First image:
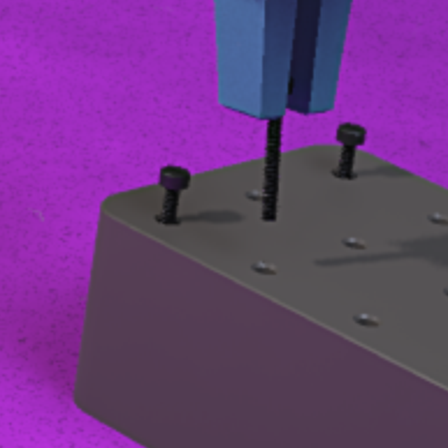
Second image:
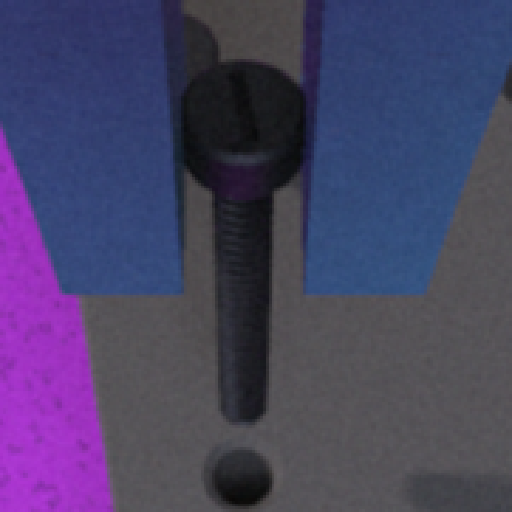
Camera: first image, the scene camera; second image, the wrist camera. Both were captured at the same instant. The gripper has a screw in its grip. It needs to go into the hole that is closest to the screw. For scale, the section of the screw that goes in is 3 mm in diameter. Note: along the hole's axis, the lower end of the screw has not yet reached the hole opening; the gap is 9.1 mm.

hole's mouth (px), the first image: (265, 268)
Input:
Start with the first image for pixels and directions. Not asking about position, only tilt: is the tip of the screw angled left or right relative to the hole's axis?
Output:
right
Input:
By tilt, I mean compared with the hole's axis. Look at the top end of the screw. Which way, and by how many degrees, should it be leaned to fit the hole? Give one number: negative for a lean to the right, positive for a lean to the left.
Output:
-5°
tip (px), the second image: (243, 406)
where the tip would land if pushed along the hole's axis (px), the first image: (261, 265)
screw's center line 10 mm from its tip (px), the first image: (272, 166)
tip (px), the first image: (268, 219)
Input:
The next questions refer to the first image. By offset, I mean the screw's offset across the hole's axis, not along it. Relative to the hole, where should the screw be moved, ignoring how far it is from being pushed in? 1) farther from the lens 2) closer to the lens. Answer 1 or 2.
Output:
2
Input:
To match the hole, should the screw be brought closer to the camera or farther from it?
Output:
Closer
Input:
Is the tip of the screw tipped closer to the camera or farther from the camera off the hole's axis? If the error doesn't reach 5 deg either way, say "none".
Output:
closer
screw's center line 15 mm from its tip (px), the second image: (243, 260)
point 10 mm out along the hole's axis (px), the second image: (242, 422)
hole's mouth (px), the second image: (243, 474)
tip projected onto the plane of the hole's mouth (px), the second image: (244, 455)
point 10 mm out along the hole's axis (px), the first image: (273, 218)
